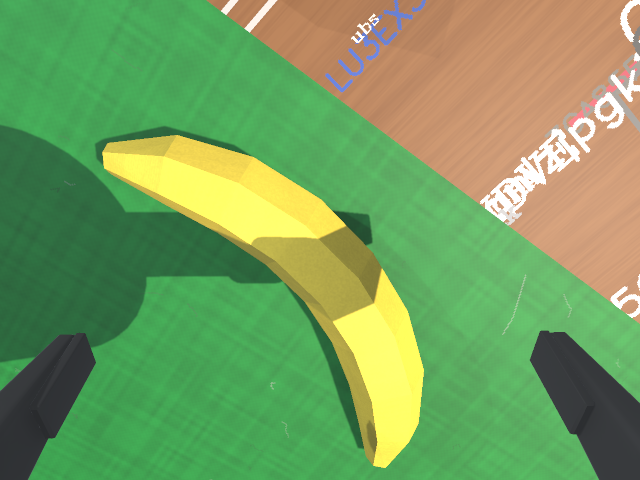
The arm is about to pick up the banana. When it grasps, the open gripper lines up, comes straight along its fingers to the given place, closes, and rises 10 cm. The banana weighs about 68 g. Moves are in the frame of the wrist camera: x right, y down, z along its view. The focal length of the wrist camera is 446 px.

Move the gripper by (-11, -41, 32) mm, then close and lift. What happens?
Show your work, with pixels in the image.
Open fingertips: (110, 188) and (450, 188)
Their height above the table: 19 mm
Way in: clear.
The fingers overlap it by 8 mm from their tips.
They meet a corner or a slope.
That's too steep for friction to hold.
Answer: It slips out of the fingers as they lift.
